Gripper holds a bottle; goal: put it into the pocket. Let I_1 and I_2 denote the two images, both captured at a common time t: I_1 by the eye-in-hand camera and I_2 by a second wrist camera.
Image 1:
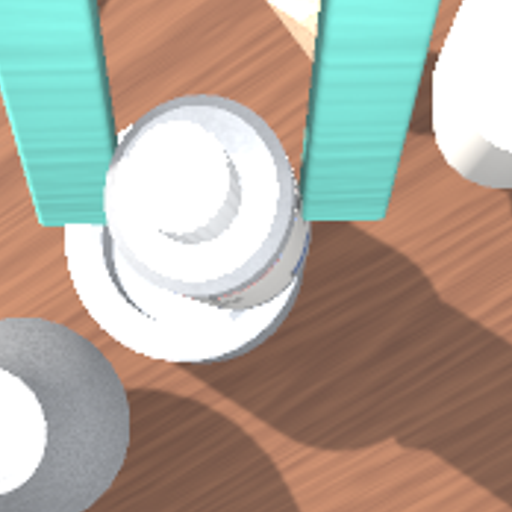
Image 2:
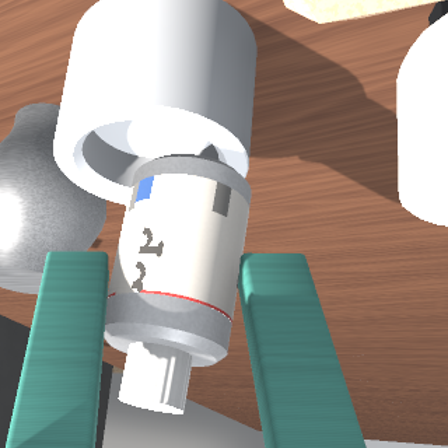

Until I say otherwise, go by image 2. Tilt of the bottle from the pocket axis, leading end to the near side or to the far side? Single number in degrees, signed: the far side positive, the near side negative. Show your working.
If it were straight, the bottle would be seen about 61° from end-on
It's seen about 61° from end-on
Its tail end leans 61 - 61 = 0°
So: 0
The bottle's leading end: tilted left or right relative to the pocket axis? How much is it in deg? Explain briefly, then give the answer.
Leading end at (192, 180)
50 mm back along its center line: (154, 384)
If it were straight, that would be at (171, 386)
The difference has a component of 16.5 px left
At about 4.69 px/mm, that's 16.5 / 4.69 = 3.5 mm
Its tail end leans asin(3.5 / 50) = 4° that way, so its leading end points right
So: 4° right
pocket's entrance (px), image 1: (183, 238)
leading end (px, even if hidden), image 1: (237, 236)
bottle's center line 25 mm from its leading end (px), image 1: (215, 214)
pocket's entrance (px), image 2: (148, 165)
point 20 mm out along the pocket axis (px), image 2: (138, 240)
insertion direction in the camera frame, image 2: [0.15, -0.94, 0.31]
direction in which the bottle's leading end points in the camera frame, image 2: [0.22, -0.93, 0.29]
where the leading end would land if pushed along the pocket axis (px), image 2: (193, 169)
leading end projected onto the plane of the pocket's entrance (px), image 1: (238, 238)
